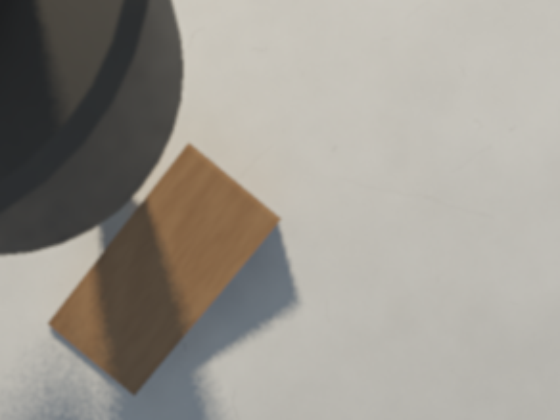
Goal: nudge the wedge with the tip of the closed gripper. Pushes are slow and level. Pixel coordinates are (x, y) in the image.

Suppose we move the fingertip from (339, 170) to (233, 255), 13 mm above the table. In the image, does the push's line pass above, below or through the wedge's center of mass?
Below it

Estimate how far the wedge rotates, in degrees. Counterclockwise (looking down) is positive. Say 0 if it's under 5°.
-14
